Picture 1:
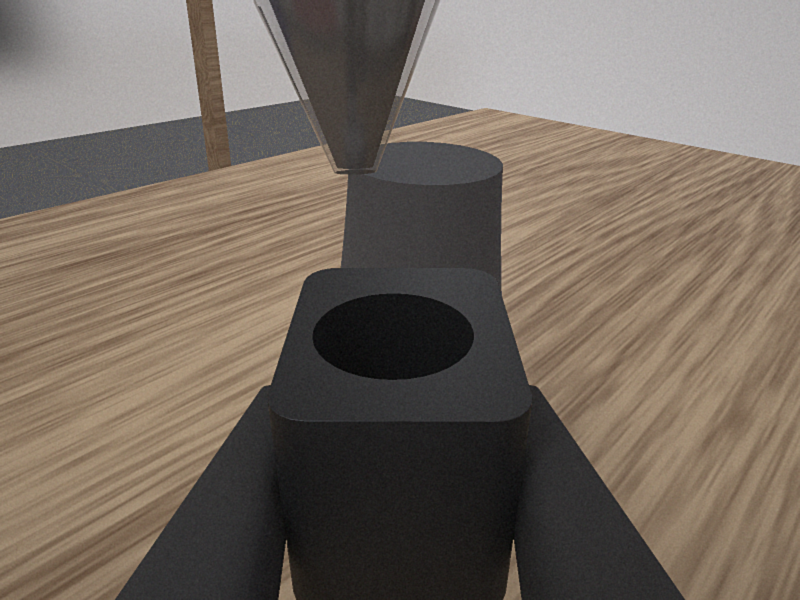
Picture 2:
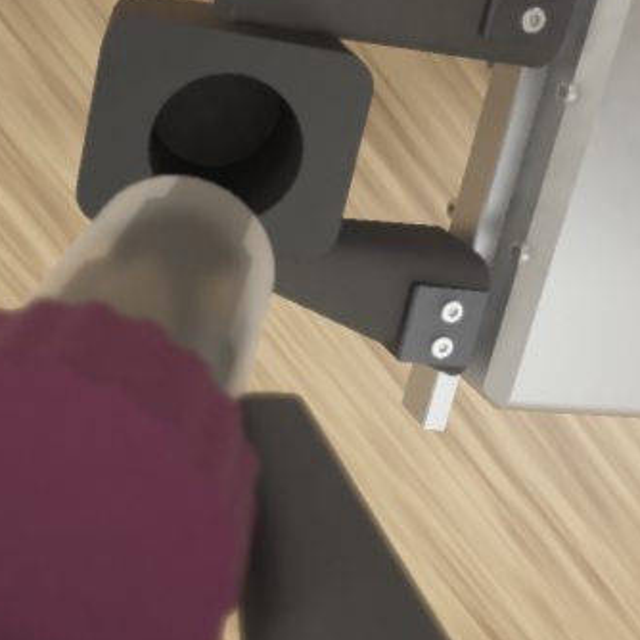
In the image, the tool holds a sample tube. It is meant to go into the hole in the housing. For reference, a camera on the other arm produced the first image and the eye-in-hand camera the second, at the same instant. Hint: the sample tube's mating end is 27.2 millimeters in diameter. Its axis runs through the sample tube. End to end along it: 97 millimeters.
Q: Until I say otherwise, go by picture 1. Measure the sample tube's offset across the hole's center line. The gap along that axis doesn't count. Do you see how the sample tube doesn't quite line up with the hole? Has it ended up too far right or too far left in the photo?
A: It's ended up too far left.
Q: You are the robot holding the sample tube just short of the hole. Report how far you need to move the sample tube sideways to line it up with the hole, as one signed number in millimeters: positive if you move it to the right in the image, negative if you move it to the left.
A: +6 mm
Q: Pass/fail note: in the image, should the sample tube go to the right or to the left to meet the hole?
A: To the right
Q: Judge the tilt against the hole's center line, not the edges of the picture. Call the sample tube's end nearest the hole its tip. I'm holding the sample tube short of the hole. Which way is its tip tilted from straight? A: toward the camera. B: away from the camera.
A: A
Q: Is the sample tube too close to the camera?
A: No.
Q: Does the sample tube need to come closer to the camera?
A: Yes.
